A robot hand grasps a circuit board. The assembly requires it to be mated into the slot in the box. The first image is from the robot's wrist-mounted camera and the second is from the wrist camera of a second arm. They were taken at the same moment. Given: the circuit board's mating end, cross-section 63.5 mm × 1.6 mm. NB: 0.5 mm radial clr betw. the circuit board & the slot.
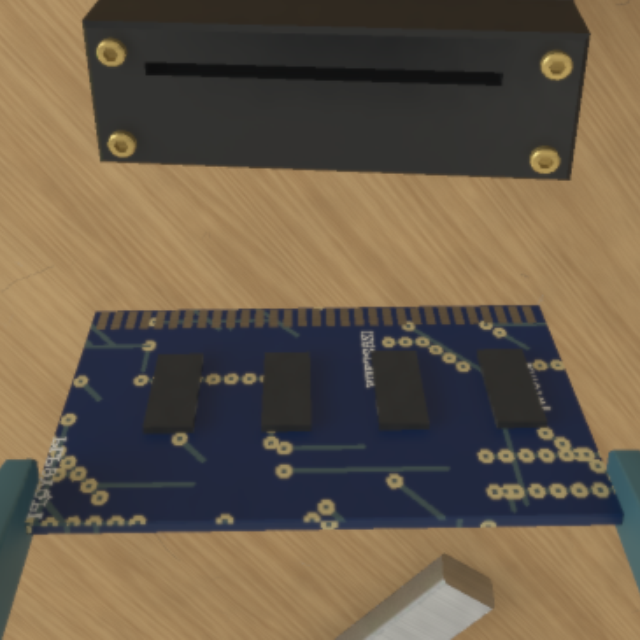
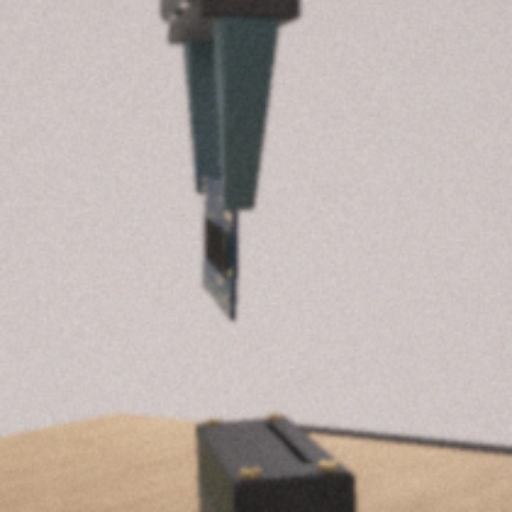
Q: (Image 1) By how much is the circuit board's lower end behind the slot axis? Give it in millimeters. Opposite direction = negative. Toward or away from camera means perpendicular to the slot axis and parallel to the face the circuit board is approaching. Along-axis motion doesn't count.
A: +16.5

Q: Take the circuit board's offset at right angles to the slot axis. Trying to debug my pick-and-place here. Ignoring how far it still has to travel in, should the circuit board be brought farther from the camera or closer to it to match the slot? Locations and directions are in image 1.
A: Closer

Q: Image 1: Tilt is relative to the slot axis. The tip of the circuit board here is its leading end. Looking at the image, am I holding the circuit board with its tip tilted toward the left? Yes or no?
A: Yes

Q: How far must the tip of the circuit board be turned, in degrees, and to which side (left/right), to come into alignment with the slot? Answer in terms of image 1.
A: 5 degrees, right

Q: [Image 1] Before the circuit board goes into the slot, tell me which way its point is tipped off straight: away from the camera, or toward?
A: Away

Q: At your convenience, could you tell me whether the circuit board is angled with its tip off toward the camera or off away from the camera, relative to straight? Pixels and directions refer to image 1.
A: Away
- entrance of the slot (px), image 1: (320,73)
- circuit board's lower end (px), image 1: (317,311)
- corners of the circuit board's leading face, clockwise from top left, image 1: (103,310), (531,303), (530,312), (104,319)
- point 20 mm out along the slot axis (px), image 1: (311,133)
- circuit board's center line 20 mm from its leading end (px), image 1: (321,423)
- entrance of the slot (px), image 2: (285,441)
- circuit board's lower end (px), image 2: (218,302)
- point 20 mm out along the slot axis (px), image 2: (281,371)
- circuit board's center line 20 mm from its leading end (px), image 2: (219,230)
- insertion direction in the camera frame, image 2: [0.07, 0.99, 0.09]
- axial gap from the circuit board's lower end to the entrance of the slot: 40.7 mm
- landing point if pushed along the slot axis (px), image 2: (227,447)
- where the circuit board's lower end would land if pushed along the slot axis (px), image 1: (333,153)

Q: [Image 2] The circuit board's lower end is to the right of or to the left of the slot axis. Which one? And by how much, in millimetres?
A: 16.3 mm left
